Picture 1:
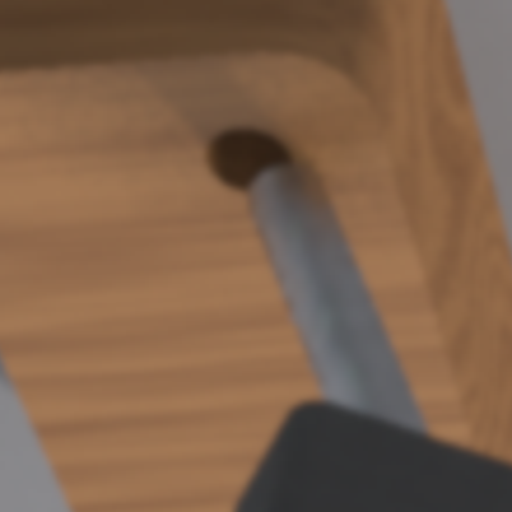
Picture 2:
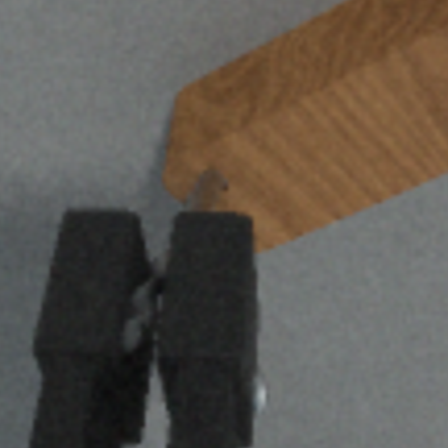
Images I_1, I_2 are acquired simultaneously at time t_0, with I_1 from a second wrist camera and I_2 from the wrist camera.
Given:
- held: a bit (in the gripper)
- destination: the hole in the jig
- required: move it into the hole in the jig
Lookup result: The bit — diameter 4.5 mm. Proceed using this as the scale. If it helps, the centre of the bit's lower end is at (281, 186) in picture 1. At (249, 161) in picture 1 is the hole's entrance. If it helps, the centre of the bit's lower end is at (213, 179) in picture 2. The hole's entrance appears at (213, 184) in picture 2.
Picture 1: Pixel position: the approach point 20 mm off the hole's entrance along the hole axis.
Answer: (179, 417)

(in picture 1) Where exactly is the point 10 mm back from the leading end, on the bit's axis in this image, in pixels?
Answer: (333, 312)

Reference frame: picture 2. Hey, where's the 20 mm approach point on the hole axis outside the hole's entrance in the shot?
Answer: (204, 275)

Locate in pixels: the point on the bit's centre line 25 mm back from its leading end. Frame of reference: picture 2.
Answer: (181, 238)

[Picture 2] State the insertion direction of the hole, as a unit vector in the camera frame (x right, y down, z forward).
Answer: [0.01, -0.64, 0.77]

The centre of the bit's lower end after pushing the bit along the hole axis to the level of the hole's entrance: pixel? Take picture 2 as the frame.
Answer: (213, 175)

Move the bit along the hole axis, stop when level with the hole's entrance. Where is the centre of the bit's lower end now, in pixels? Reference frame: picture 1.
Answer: (284, 175)

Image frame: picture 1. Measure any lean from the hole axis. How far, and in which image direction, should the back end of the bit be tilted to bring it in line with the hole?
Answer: 27° to the left

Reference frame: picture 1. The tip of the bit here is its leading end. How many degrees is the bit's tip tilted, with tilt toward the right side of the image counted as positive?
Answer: -27°

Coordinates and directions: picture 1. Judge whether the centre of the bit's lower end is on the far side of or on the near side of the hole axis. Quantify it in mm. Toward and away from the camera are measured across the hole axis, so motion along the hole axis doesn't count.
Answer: 0.4 mm to the far side

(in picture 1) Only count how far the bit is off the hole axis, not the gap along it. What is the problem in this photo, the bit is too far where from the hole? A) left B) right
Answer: B

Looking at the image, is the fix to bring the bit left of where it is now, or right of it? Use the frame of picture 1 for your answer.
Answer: The fix is to bring it left.
